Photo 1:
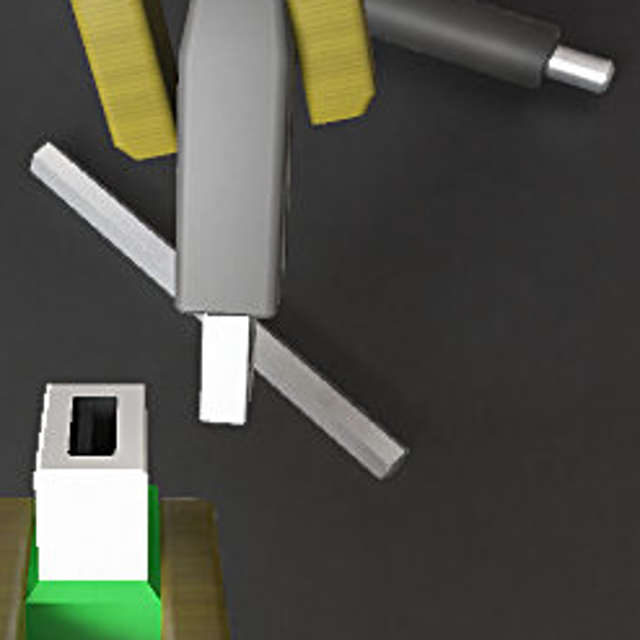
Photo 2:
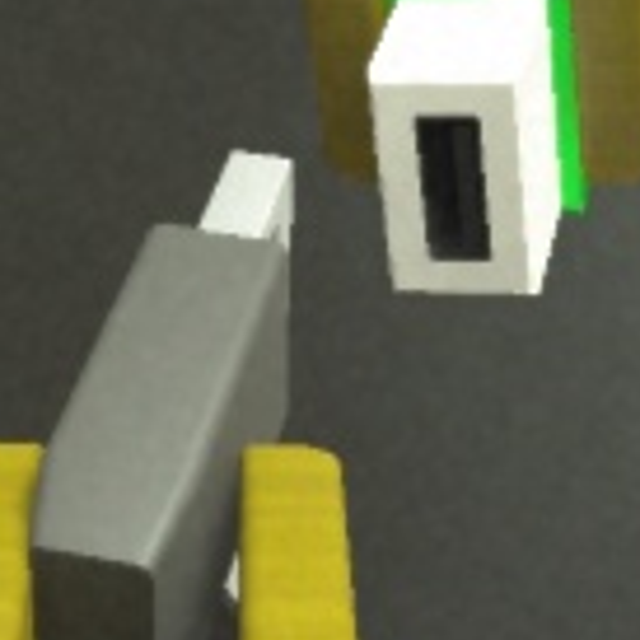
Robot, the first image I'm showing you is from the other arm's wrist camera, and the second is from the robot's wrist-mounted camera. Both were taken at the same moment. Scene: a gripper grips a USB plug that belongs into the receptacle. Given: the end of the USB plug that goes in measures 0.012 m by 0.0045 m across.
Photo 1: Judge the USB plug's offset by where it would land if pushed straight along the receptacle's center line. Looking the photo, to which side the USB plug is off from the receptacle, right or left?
Right
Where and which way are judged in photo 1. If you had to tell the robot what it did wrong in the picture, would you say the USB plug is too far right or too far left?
I'd say it's too far right.
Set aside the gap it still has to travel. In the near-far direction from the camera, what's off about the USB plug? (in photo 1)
It's too far from the camera.
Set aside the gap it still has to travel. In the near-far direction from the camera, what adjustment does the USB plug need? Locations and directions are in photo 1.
Move it nearer the camera.
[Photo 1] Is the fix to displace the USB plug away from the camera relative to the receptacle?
No
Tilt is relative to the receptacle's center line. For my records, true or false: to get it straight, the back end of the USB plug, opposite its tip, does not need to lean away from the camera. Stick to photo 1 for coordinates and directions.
True
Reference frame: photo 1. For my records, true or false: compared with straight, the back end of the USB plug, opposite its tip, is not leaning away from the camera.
False
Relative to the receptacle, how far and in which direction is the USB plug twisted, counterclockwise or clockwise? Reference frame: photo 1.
It's twisted 9° clockwise.
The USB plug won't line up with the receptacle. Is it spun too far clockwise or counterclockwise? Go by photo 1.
It's spun 9° too far clockwise.
